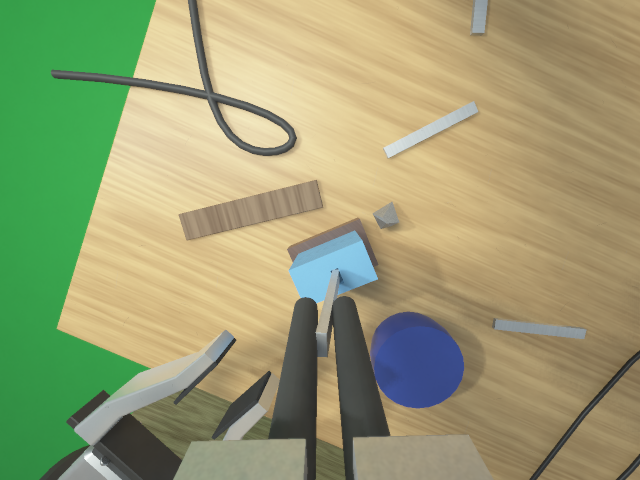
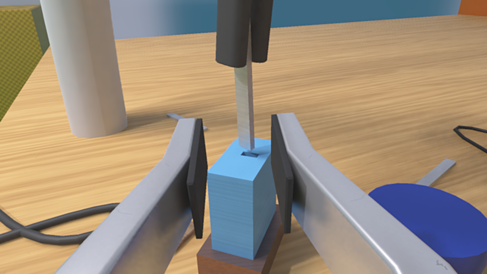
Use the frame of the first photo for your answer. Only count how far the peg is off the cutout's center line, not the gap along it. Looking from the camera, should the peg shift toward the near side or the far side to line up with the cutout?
Far side
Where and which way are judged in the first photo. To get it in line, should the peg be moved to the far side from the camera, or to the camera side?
To the far side from the camera, 1.7 mm.
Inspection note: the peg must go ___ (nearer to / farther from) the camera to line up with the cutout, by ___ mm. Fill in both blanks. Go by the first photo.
Farther from, 1.7 mm
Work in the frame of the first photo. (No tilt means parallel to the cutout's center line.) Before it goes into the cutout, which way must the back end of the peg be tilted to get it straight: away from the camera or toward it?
The back end must be tilted 2° toward the camera.
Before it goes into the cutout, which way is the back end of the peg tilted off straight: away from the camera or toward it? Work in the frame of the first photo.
The back end is tilted 2° away from the camera.
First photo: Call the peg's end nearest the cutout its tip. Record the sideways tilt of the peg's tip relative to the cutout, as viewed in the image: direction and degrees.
Right, 5°
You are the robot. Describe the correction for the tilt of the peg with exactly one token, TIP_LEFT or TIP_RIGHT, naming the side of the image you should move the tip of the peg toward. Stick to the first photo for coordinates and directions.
TIP_LEFT
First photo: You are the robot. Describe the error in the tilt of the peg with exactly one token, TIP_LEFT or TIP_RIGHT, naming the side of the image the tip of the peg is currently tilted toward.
TIP_RIGHT
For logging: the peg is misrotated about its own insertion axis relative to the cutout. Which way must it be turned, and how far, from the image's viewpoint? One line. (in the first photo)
counterclockwise 21 degrees
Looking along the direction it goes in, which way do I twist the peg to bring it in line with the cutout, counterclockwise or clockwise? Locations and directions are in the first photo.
Twist it 21° counterclockwise.
